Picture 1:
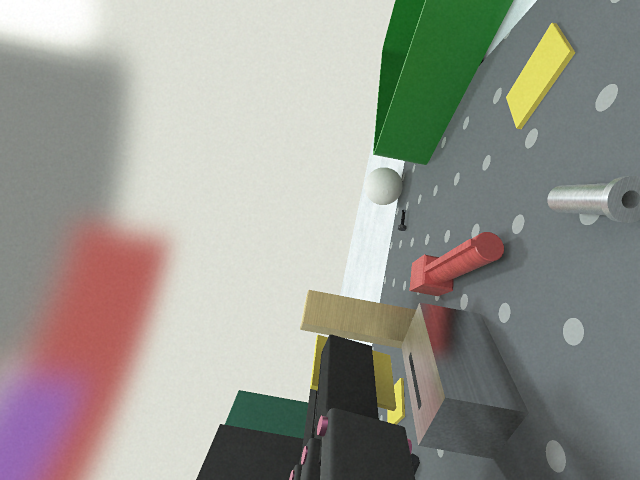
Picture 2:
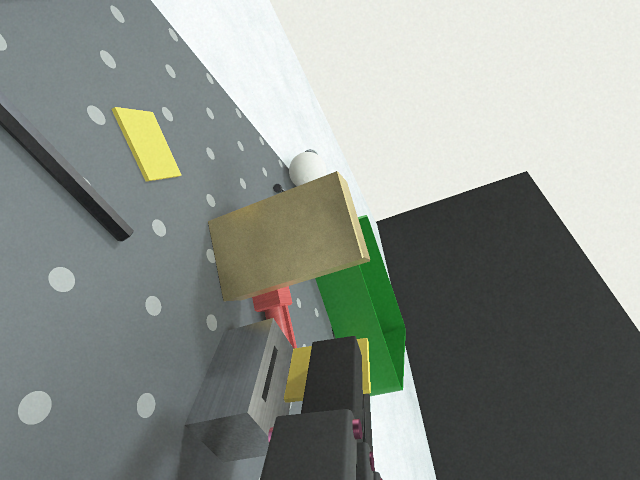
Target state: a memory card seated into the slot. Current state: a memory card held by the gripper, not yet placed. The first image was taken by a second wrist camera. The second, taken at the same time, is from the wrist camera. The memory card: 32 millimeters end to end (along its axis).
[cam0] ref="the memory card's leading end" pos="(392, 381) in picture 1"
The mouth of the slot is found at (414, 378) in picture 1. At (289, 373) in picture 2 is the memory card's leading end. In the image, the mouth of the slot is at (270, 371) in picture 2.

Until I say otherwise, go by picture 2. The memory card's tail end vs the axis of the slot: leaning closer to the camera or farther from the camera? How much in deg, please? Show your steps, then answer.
If it were straight, the memory card would be seen about 64° from end-on
It's seen about 70° from end-on
Its tail end leans 70 - 64 = 6° farther from the camera, so its leading end points closer to the camera
Answer: 6° farther

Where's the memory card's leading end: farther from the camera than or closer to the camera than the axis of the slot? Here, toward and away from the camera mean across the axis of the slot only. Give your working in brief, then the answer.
Picture 2: leading end at (289, 373), slot at (270, 371)
Picture 1: leading end at (392, 381), slot at (414, 378)
Let g be the gap along the axis, d the offset away from picture 2's camera, and s the offset downward in picture 2
s ≈ 2.3 mm
In picture 2 it looks 7.2 mm out along the axis: 0.88 g + 0.48 d = 7.2
In picture 1 it looks 2.4 mm across the axis (down is positive): -0.99 d + 0.11 s = 2.4
Solving: g = 9.4 mm, d = -2.2 mm
Answer: closer
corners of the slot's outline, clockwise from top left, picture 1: (411, 351), (421, 404), (418, 410), (408, 356)
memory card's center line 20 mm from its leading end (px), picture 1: (343, 367)
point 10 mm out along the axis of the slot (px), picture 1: (390, 374)
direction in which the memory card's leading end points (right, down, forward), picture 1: [0.95, 0.29, 0.08]
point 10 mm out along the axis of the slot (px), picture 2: (291, 366)
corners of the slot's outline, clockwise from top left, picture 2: (274, 345), (277, 350), (265, 402), (261, 397)
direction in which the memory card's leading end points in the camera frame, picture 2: [-0.96, 0.20, 0.21]
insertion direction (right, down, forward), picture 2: [-0.91, 0.31, 0.27]
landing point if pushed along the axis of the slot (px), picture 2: (268, 378)
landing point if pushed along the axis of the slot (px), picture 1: (415, 385)
